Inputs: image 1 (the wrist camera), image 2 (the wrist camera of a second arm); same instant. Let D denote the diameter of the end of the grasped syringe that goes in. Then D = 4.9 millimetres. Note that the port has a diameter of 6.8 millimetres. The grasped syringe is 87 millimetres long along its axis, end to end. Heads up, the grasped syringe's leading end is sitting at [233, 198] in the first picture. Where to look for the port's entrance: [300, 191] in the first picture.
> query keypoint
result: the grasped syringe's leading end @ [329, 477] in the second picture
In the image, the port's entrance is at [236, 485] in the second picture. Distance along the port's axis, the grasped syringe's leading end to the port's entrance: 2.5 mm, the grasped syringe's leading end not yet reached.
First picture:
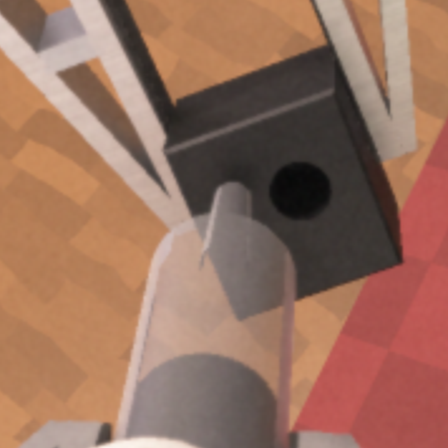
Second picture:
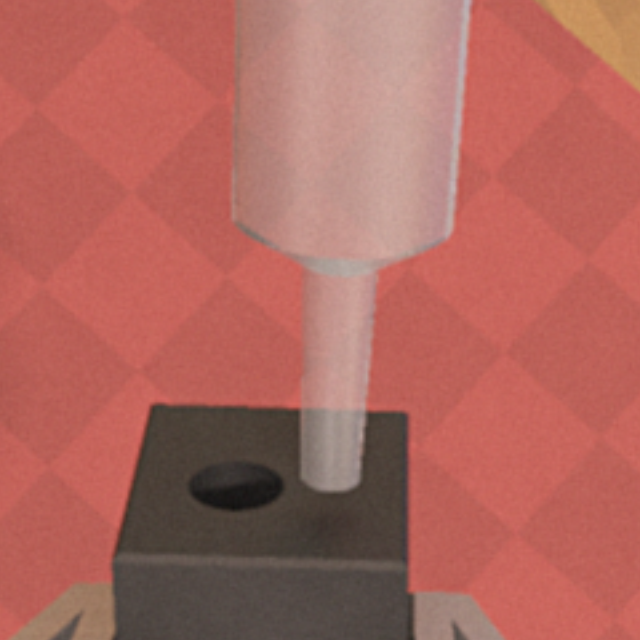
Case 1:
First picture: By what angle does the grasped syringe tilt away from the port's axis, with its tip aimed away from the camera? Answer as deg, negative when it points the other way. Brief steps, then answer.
Tip at [233, 198]
30 mm back along its center line: [215, 333]
If it were straight, that would be at [216, 314]
The difference has a component of 19.7 px away from the camera
At about 9.94 px/mm, that's 19.7 / 9.94 = 2.0 mm
Its tail end leans asin(2.0 / 30) = 4° that way, so its tip points towards the camera
=> -4
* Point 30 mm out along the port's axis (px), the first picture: [294, 303]
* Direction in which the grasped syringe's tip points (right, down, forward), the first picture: [-0.01, -0.47, 0.88]
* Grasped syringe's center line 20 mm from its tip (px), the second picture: [343, 203]
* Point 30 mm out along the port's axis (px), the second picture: [231, 78]
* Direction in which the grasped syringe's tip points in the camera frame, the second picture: [-0.07, 0.89, 0.45]
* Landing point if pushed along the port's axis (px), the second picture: [329, 508]
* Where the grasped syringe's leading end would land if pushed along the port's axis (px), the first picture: [234, 190]
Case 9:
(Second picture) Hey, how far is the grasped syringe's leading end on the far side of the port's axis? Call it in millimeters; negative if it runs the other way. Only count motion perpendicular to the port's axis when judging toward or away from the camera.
-3.0
